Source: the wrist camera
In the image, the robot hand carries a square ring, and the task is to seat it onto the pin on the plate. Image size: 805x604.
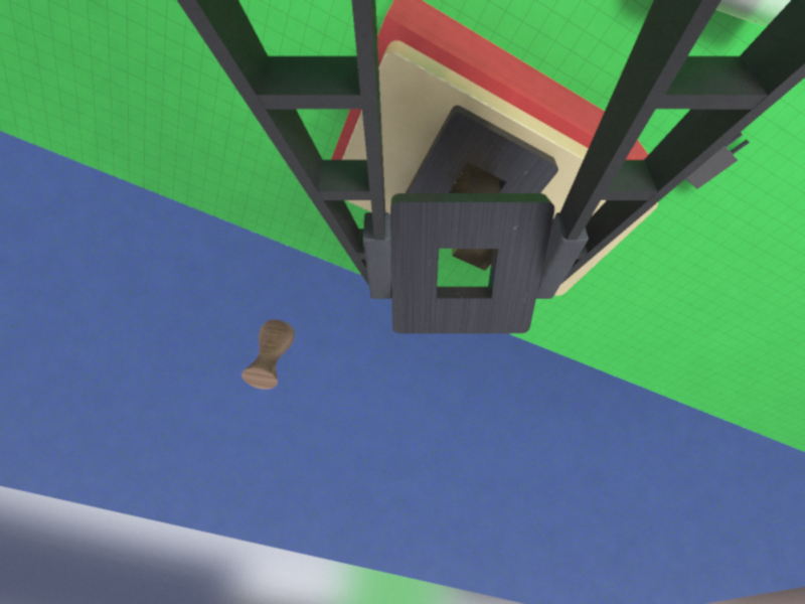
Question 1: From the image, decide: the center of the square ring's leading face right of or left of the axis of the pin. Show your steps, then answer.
Leading end at x=463, y=262, pin at x=479, y=250
Gap along the axis ≈ 8.7 mm
Pushed straight on, it lands at x=463, y=249
Its miss has a component of 16.0 px left
Scale that way ≈ 2.55 px/mm
Offset = 16.0 / 2.55 = 6.3 mm
Answer: left
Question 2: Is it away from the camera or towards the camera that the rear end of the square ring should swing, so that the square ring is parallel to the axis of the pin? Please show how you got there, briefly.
Leading end at x=463, y=262
10 mm back along its center line: x=466, y=276
If it were straight, that would be at x=464, y=280
The difference has a component of 3.4 px towards the camera
At about 2.07 px/mm, that's 3.4 / 2.07 = 1.6 mm
Its rear end leans asin(1.6 / 10) = 9° that way, so its leading end points away from the camera
Answer: away
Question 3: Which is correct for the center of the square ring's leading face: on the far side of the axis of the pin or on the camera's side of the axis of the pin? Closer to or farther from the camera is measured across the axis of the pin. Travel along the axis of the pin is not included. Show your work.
Leading end at x=463, y=262, pin at x=479, y=250
Gap along the axis ≈ 8.7 mm
Pushed straight on, it lands at x=463, y=249
Its miss has a component of 2.2 px towards the camera
Scale that way ≈ 2.02 px/mm
Offset = 2.2 / 2.02 = 1.1 mm
Answer: camera's side
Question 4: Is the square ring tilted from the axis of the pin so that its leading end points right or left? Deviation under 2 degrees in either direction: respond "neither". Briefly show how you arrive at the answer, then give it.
Leading end at x=463, y=262
10 mm back along its center line: x=466, y=276
If it were straight, that would be at x=464, y=280
The difference has a component of 3.1 px right
At about 2.77 px/mm, that's 3.1 / 2.77 = 1.1 mm
Its rear end leans asin(1.1 / 10) = 6° that way, so its leading end points left
Answer: left
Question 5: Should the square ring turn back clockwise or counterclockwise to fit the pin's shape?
clockwise
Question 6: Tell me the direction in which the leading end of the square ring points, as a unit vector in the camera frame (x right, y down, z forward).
[0.00, -0.56, 0.83]
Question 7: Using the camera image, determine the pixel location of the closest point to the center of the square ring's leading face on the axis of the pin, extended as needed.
x=480, y=264
